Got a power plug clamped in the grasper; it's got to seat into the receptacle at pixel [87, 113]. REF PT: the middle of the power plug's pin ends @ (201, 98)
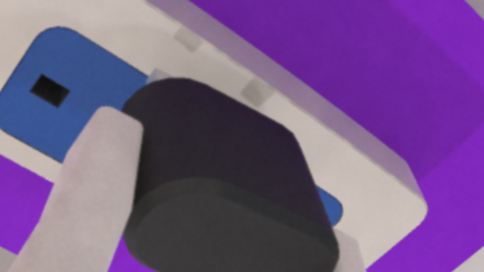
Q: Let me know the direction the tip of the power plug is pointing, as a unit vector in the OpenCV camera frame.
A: [-0.14, -0.69, 0.72]
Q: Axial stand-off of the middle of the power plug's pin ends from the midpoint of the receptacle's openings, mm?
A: 4.2 mm
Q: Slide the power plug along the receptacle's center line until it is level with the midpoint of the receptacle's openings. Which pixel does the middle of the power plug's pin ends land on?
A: (200, 89)
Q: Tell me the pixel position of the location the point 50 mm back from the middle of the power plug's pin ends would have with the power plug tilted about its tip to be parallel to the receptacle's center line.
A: (215, 242)
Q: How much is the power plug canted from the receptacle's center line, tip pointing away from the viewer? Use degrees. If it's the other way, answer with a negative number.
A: -3
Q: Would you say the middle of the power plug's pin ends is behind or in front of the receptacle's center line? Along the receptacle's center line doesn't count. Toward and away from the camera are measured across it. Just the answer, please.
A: in front
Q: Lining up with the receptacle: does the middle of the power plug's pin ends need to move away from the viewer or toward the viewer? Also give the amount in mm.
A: away, 8.0 mm
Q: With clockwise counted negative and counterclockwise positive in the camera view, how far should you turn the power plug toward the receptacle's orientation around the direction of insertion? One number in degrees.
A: -4°
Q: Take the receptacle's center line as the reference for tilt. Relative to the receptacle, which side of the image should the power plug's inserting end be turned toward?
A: Right
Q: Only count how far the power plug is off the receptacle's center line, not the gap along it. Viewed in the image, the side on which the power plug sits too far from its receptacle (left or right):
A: Right
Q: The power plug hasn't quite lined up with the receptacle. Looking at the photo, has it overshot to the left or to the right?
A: It has overshot to the right.
